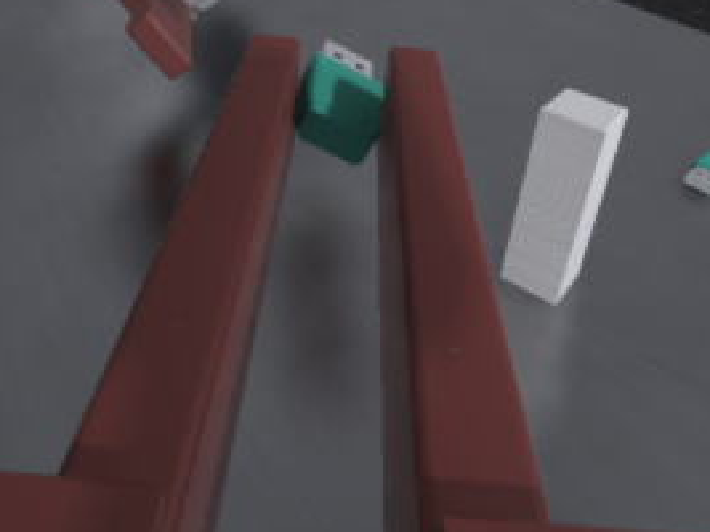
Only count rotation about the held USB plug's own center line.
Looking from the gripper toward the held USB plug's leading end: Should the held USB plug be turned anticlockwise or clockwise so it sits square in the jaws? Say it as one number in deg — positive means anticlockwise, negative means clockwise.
24
